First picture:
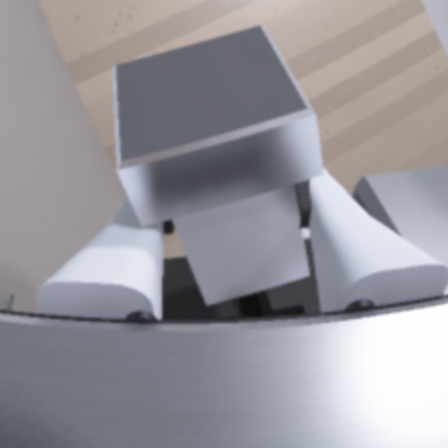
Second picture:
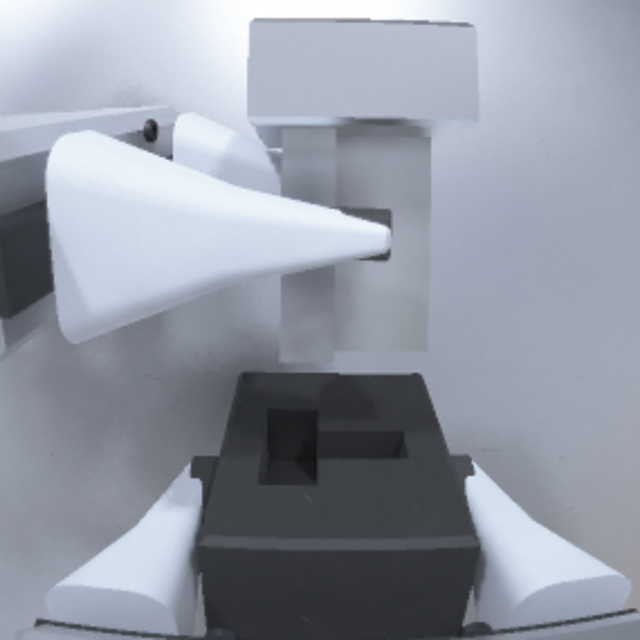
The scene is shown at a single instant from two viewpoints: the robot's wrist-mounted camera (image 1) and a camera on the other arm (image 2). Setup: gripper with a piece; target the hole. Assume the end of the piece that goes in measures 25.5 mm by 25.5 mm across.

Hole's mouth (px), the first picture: [251, 304]
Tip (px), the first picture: [247, 253]
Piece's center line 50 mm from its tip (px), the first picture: [204, 102]
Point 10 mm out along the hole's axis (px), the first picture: [253, 283]
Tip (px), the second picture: [353, 347]
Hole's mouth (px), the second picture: [334, 444]
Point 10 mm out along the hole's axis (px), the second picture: [336, 398]
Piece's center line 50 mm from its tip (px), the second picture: [355, 69]
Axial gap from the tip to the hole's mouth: 0.020 m
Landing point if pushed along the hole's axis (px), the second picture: [348, 440]
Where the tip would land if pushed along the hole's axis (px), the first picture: [244, 297]
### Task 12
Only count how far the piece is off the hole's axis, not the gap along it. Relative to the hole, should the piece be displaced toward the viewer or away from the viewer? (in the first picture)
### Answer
Toward the viewer
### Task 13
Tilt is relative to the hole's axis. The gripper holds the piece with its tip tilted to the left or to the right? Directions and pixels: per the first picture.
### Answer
The tip is tilted to the right.
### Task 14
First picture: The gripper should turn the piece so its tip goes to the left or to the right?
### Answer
So the tip goes to the left.
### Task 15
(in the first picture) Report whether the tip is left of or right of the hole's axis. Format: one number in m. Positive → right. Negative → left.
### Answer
-0.002
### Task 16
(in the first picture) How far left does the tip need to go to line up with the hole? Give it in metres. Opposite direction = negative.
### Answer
-0.002
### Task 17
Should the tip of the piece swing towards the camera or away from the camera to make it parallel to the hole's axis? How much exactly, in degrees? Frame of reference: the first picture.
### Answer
Towards, 3°
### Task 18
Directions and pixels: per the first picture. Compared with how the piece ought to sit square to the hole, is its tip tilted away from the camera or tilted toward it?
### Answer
Away from the camera
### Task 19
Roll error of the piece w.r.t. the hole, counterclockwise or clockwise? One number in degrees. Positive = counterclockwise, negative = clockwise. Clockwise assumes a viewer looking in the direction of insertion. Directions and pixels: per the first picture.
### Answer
0
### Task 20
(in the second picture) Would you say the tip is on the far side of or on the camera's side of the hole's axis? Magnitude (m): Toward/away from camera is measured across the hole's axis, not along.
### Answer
Far side, 0.002 m
